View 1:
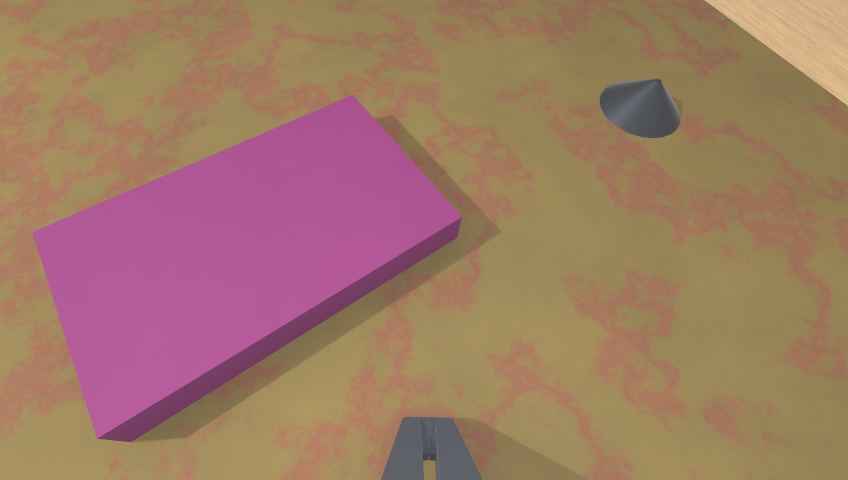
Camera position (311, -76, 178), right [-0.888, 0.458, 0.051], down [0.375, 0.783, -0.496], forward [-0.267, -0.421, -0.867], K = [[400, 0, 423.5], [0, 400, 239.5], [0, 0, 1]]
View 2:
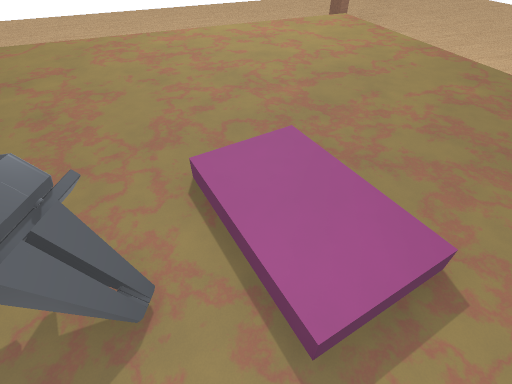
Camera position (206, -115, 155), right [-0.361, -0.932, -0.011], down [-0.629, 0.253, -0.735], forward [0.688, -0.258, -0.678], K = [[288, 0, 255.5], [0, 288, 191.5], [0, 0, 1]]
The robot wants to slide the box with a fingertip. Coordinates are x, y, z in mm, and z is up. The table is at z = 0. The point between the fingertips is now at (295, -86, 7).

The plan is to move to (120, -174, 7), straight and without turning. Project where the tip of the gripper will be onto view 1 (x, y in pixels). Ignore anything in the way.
(615, 133)

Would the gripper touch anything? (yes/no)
no
